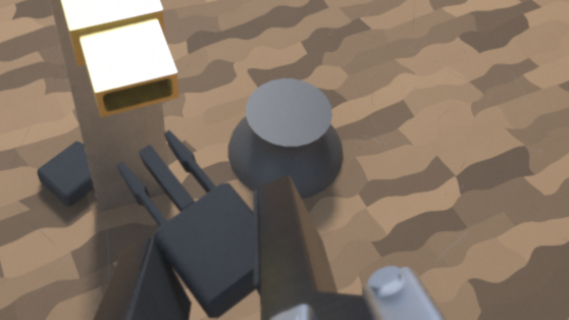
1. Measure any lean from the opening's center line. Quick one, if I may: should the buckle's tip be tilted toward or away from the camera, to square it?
Away
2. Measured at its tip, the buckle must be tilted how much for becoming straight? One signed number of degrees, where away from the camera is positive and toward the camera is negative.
+2°
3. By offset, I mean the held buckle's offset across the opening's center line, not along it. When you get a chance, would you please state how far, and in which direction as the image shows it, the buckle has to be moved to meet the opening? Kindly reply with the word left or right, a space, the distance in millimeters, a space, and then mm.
right 2.6 mm
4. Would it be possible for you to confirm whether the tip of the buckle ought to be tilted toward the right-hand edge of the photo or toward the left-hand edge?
It ought to be tilted toward the right-hand edge.
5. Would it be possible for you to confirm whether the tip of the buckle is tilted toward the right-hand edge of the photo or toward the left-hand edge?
It is tilted toward the left-hand edge.
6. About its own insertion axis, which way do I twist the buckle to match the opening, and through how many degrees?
Clockwise, through 9 degrees.
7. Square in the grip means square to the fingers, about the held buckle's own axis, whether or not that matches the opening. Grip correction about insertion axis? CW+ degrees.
-14°
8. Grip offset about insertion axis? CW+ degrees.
+14°
